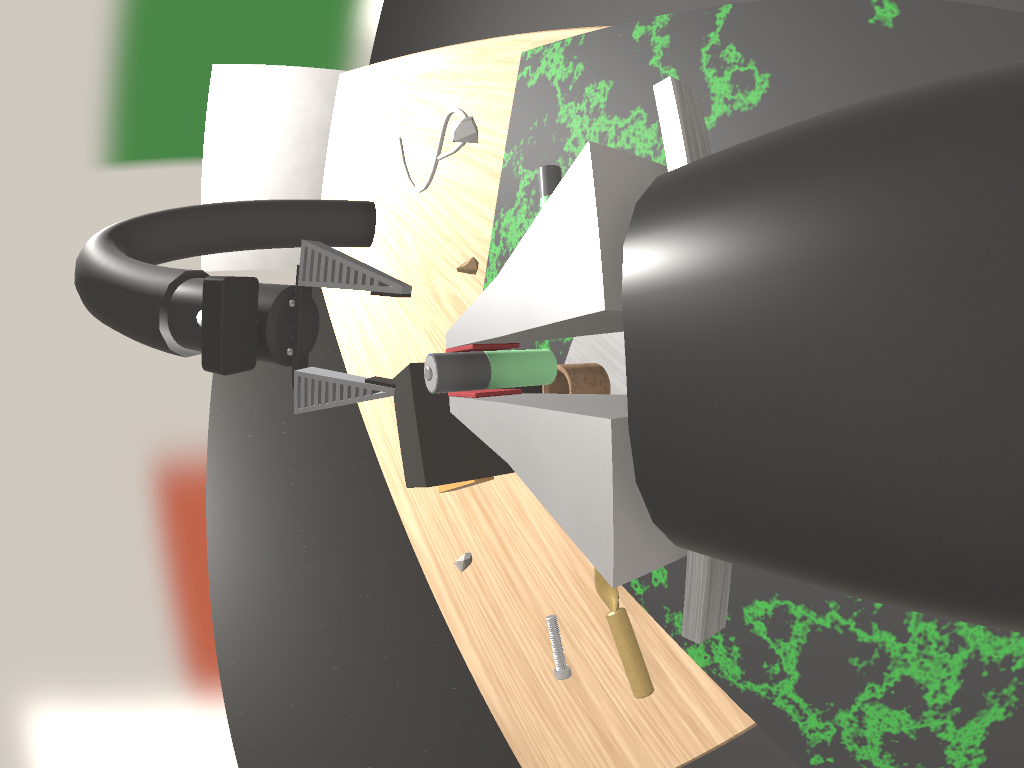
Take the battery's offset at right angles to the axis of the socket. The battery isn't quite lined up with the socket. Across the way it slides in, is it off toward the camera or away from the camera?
toward

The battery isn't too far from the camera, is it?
No, it isn't.

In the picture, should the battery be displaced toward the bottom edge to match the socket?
Yes

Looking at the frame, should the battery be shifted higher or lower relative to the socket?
Lower

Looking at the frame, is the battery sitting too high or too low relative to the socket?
Too high
